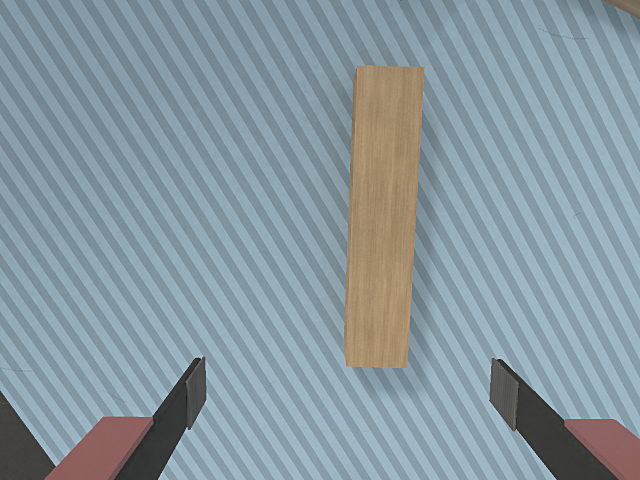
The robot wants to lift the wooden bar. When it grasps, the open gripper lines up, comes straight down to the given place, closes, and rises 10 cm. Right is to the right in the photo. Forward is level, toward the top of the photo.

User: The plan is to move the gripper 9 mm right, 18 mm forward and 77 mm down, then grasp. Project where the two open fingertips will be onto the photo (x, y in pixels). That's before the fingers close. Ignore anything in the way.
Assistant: (260, 282) and (453, 283)

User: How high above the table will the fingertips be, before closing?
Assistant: 28 mm

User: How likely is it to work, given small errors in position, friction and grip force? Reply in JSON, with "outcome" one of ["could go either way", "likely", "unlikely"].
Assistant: {"outcome": "could go either way"}
